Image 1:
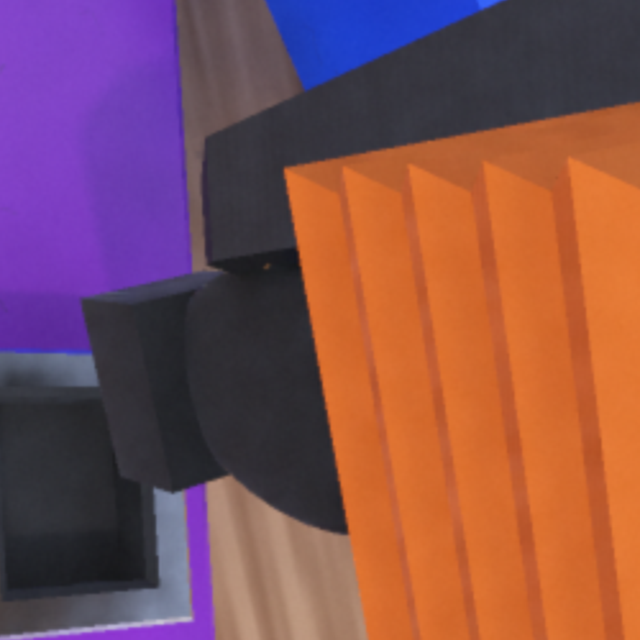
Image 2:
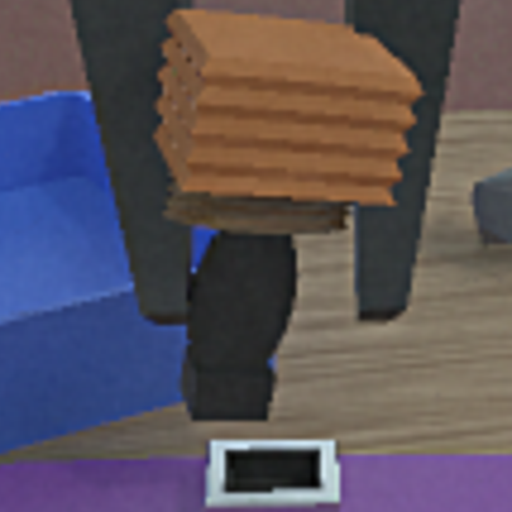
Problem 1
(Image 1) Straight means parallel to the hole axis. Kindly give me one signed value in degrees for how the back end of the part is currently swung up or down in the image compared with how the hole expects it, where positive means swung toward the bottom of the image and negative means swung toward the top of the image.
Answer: +12°
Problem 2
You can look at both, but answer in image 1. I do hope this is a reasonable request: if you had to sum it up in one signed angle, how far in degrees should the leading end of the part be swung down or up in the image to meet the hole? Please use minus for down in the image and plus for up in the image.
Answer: -12°
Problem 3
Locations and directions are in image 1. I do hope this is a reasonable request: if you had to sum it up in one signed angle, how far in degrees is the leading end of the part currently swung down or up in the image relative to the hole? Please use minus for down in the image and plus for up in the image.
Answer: +12°
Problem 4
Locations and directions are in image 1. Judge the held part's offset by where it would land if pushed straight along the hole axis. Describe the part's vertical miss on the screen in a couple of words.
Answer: Too far up
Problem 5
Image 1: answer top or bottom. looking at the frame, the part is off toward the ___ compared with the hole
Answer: top
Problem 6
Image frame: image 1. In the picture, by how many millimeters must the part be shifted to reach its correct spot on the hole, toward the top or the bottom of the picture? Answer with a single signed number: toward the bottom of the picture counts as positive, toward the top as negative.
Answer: +7.5 mm
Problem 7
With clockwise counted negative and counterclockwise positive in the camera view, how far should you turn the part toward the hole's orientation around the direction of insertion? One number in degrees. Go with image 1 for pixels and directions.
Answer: -15°
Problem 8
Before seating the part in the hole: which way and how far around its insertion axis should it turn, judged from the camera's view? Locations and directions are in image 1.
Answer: clockwise 15°
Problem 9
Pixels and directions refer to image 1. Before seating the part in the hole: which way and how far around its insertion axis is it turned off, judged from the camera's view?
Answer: counterclockwise 15°
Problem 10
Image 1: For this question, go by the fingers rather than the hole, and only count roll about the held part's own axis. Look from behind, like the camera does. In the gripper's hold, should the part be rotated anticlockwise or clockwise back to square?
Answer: It should be rotated clockwise by 15 degrees.
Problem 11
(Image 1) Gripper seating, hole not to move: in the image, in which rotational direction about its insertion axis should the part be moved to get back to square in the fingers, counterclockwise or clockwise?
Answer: Clockwise
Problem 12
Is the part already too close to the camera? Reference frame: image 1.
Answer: No
